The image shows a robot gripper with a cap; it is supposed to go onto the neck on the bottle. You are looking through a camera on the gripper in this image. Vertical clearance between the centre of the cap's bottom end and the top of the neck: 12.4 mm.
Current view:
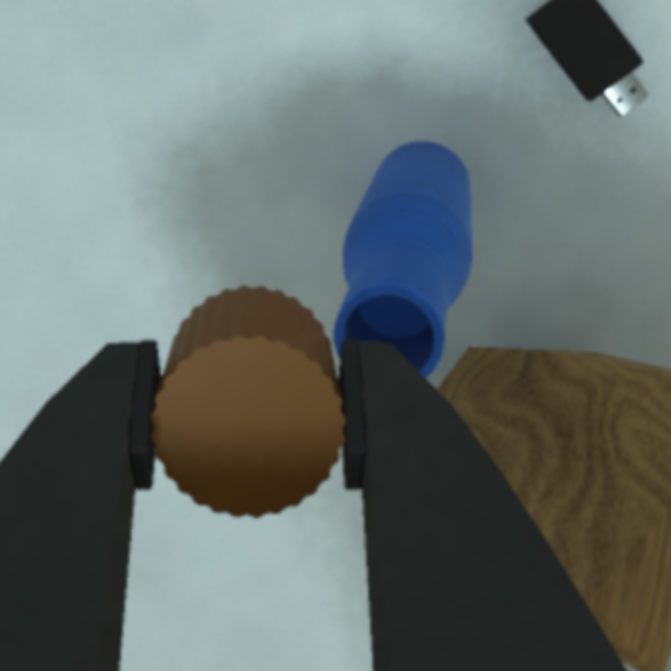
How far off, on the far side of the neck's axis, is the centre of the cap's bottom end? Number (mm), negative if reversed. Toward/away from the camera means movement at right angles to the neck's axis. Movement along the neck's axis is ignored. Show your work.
Leading end at (251, 365), neck at (388, 338)
Gap along the axis ≈ 12.4 mm
Pushed straight on, it lands at (269, 333)
Its miss has a component of 40.0 px away from the camera
Scale that way ≈ 6.98 px/mm
Offset = 40.0 / 6.98 = 5.7 mm
Answer: 5.7

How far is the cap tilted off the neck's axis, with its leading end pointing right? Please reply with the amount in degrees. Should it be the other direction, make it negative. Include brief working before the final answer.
Leading end at (251, 365)
10 mm back along its center line: (249, 394)
If it were straight, that would be at (233, 395)
The difference has a component of 14.7 px right
At about 8.68 px/mm, that's 14.7 / 8.68 = 1.7 mm
Its back end leans asin(1.7 / 10) = 10° that way, so its leading end points left
Answer: -10

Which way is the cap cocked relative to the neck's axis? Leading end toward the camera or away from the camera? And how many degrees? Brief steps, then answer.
If it were straight, the cap would be seen about 24° from end-on
It's seen about 20° from end-on
Its back end leans 24 - 20 = 4° toward the camera, so its leading end points away from the camera
Answer: away, 4°

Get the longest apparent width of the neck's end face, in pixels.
112 px

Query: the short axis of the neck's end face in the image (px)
104 px

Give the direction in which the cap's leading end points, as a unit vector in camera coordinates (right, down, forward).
[0.00, -0.20, 0.98]

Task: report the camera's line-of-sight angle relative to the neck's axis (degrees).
19°

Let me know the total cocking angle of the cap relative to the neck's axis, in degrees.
11°
